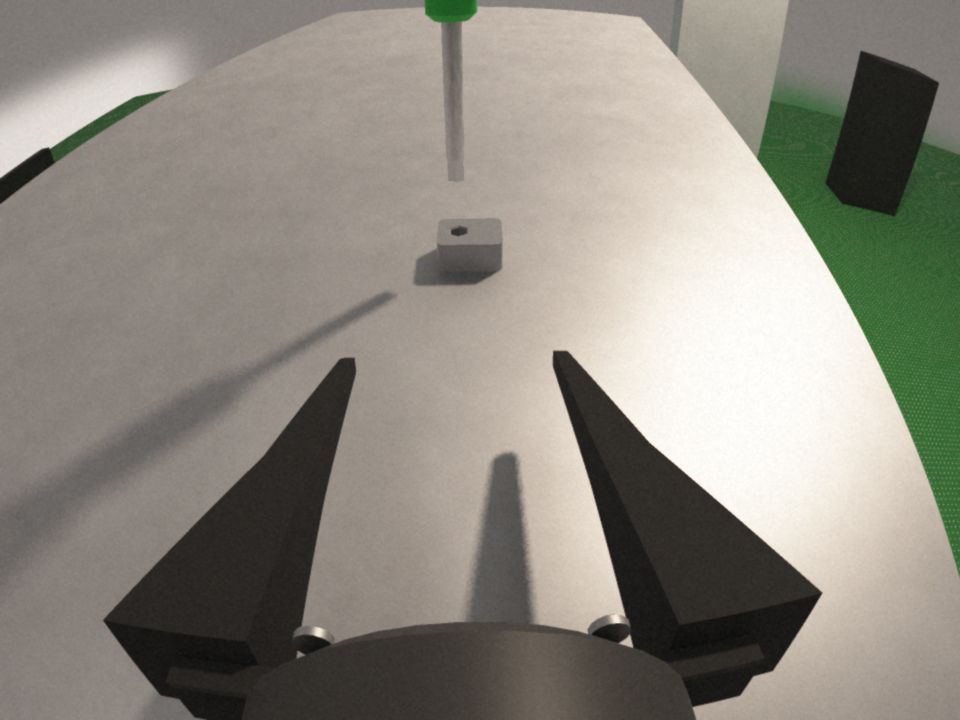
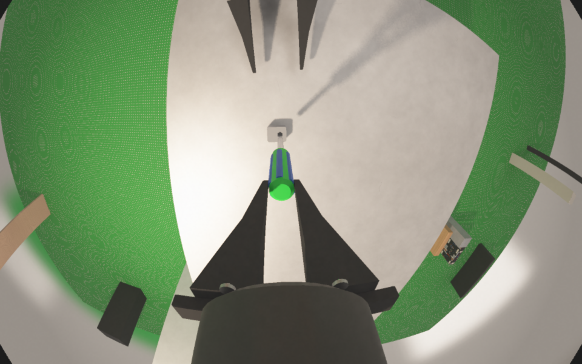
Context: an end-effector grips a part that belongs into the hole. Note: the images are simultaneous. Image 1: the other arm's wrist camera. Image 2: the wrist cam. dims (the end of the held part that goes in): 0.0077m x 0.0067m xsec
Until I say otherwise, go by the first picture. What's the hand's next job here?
It's lined up and straight, so slide it straight in.
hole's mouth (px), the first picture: [458, 230]
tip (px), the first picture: [456, 179]
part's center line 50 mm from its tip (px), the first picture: [452, 64]
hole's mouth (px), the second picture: [280, 134]
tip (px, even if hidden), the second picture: [280, 138]
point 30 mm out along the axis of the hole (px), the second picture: [280, 139]
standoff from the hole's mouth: 25.7 mm
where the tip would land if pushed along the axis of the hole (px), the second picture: [280, 134]
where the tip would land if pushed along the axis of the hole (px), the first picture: [458, 231]
